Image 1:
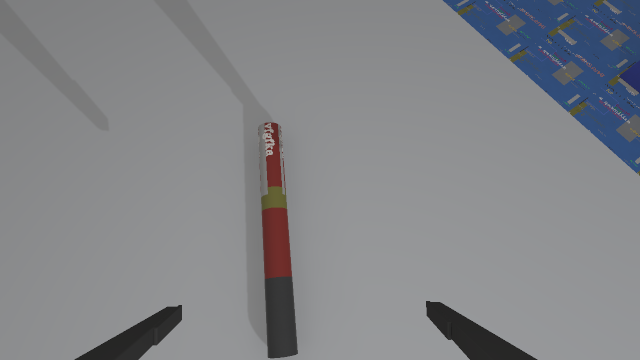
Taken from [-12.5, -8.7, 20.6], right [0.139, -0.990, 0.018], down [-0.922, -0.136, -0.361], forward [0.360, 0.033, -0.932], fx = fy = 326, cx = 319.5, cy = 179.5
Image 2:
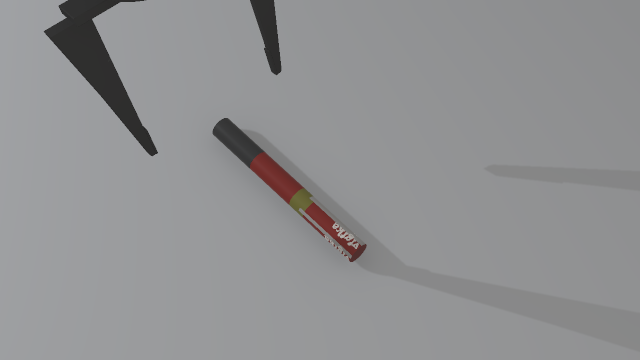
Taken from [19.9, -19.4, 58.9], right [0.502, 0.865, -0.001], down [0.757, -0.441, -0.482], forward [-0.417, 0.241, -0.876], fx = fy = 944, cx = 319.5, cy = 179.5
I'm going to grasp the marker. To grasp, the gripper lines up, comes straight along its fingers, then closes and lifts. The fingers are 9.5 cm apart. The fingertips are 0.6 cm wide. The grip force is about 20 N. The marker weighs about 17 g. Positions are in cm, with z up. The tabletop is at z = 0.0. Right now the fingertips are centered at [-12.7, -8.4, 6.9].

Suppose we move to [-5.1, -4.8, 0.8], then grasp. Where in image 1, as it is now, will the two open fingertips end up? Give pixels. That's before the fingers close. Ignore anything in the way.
[197, 177] and [344, 176]

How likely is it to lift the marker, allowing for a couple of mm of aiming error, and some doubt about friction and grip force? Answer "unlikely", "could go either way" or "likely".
likely

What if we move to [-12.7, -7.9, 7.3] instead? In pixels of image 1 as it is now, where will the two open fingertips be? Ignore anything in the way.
[165, 310] and [417, 306]

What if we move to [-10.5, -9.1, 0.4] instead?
[244, 274] and [403, 271]

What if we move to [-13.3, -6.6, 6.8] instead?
[132, 323] and [379, 319]
